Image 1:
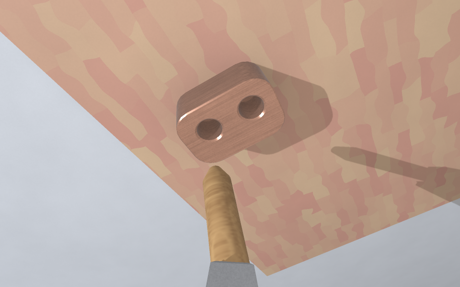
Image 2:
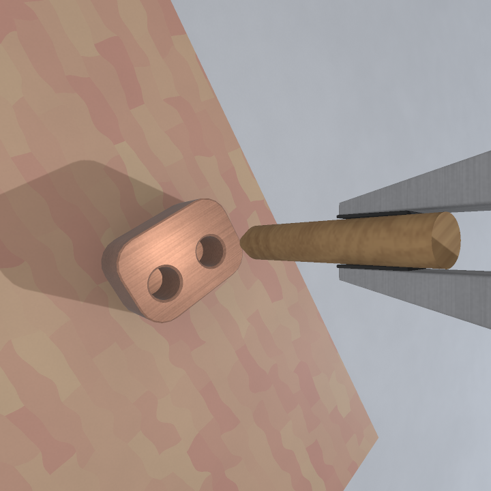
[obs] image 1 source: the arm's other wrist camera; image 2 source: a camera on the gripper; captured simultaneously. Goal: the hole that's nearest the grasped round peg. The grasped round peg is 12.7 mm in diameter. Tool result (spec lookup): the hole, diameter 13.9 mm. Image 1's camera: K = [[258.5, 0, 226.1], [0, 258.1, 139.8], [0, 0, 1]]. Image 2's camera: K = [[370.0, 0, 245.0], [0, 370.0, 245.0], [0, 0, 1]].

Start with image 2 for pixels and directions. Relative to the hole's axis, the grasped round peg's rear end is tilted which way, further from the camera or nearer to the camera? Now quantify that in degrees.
0°
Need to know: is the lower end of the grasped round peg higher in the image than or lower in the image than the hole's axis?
higher
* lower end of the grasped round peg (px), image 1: (215, 170)
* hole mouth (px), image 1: (209, 130)
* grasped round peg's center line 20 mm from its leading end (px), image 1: (220, 203)
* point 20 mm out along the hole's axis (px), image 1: (213, 154)
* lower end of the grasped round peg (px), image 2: (245, 242)
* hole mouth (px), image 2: (211, 251)
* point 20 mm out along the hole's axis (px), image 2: (235, 252)
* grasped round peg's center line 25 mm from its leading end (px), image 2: (288, 242)
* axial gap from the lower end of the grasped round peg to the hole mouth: 27.2 mm
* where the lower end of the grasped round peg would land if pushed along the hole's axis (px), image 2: (211, 243)
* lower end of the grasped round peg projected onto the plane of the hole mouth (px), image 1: (209, 136)
